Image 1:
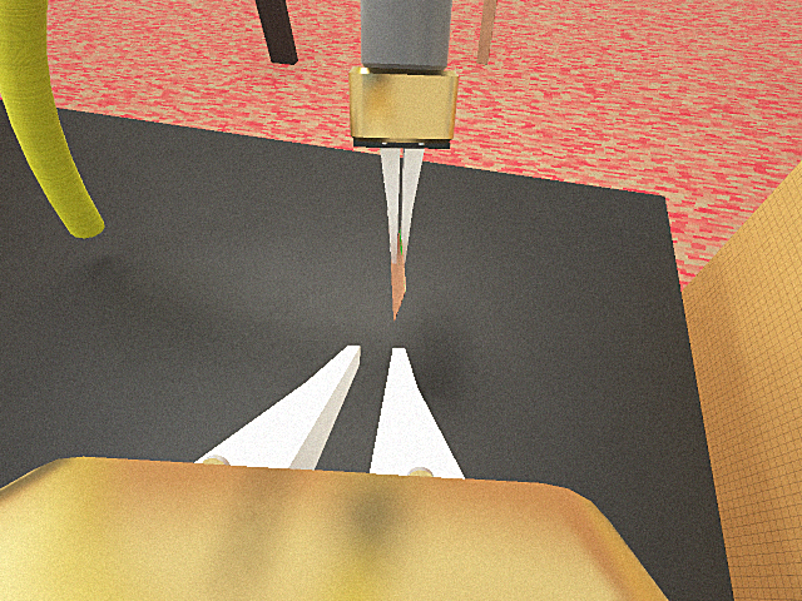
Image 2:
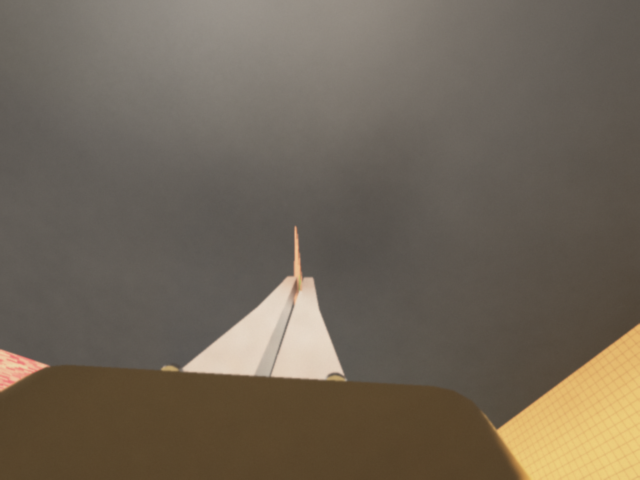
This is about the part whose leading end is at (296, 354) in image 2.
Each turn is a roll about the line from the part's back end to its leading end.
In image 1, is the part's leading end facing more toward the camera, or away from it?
Toward
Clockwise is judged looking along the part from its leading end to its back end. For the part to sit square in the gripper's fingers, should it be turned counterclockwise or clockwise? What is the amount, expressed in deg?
Counterclockwise, 8.8°
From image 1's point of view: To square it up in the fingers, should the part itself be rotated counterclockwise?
Yes
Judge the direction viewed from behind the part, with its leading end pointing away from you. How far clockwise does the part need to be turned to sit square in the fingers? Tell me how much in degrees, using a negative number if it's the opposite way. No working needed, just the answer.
+8.8
